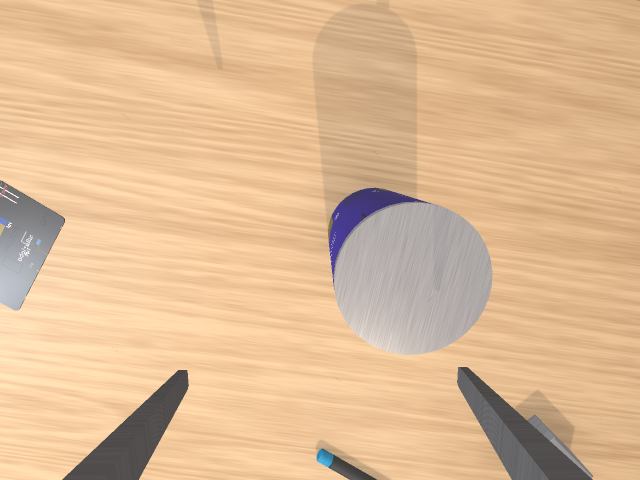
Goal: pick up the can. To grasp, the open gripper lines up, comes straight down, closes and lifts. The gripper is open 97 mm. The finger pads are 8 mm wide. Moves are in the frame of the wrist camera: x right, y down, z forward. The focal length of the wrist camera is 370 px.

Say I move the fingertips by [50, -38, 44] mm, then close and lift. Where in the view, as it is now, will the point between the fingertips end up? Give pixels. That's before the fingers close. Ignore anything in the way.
[426, 262]

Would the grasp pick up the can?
Yes
